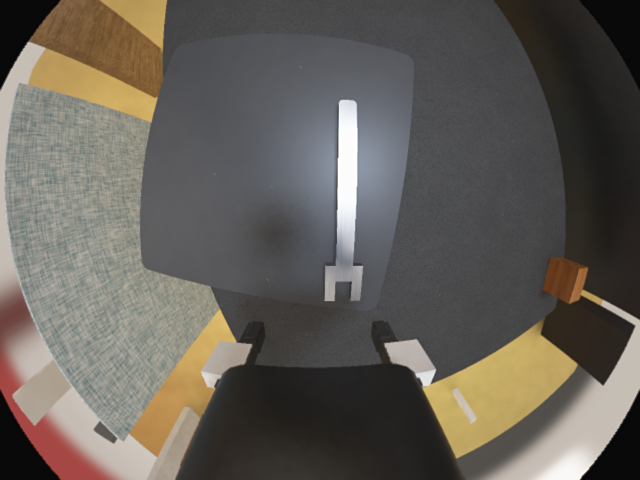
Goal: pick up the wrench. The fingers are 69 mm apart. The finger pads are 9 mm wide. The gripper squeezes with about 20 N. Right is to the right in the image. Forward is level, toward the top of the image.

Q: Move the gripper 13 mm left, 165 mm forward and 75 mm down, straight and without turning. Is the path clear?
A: No

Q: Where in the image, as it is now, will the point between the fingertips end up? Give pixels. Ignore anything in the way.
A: (303, 106)

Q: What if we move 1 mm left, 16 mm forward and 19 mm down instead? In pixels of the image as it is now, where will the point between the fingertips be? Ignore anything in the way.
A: (316, 295)

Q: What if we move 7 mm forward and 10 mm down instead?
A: (318, 313)

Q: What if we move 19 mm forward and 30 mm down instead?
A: (317, 285)

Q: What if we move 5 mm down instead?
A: (318, 326)
